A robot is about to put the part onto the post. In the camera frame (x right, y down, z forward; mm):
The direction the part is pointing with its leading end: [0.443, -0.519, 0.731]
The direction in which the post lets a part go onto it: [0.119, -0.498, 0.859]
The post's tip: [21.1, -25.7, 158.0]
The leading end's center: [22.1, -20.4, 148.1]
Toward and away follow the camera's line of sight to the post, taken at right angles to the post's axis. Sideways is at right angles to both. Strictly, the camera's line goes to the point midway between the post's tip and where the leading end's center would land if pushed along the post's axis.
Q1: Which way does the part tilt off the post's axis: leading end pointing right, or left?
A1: Right
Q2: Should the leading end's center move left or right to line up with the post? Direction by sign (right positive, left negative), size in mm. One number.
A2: -2.4
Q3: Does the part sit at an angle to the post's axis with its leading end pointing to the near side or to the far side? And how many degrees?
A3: 3° to the near side
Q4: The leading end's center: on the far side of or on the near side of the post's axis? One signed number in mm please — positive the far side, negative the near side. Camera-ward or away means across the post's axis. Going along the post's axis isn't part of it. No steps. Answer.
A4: -0.2
